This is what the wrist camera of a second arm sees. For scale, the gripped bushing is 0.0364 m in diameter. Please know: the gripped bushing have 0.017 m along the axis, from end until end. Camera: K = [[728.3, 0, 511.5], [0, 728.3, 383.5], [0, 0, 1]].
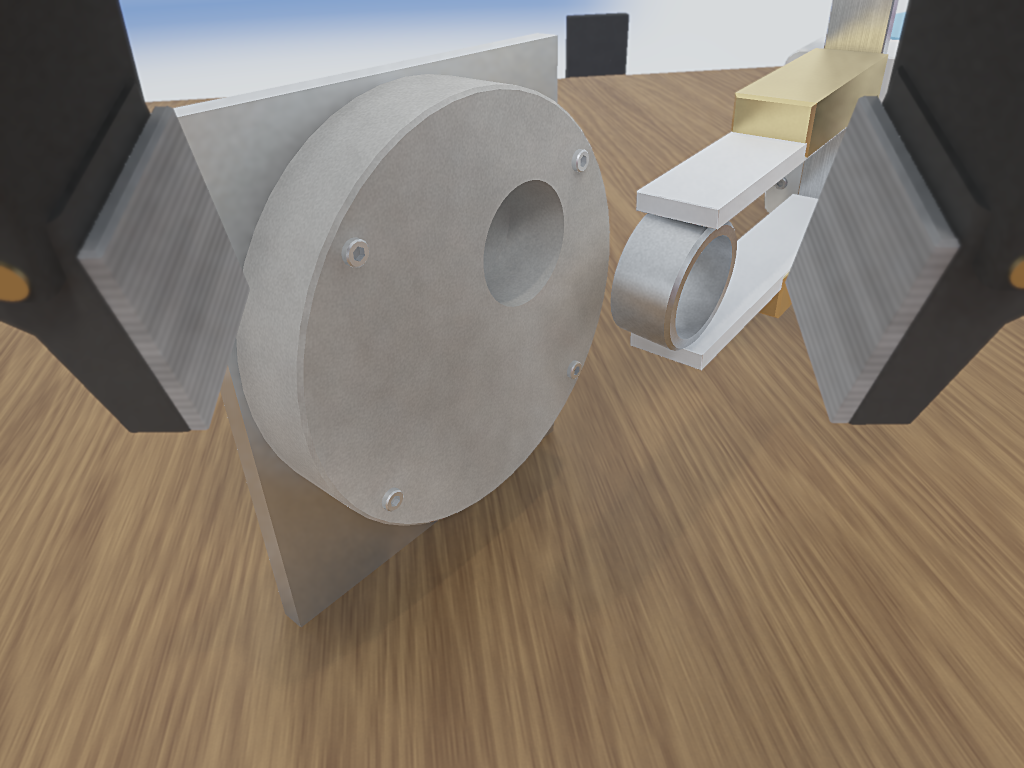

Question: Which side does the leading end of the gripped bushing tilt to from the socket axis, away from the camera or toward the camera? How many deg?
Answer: toward, 1.9 deg
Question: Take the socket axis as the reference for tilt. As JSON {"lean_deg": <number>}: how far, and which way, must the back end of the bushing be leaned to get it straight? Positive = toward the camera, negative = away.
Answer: {"lean_deg": 1.9}
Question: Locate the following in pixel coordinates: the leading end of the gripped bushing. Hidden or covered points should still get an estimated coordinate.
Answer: (648, 267)
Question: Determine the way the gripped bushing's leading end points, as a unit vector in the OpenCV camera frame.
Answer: [-0.76, -0.40, 0.50]
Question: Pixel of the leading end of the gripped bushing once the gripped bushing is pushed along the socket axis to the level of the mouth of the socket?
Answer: (542, 236)
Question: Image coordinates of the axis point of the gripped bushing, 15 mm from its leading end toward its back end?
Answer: (696, 285)
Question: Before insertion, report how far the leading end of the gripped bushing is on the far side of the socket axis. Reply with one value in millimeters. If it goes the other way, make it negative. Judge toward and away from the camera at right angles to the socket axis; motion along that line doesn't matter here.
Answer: +7.0
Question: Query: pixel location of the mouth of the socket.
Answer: (526, 245)
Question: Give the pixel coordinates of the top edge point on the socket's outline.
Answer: (544, 181)
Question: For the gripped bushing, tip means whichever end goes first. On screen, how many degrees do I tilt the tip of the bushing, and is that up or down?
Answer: 4.1°, down
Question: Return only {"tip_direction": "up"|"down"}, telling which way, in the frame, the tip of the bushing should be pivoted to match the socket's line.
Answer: {"tip_direction": "down"}
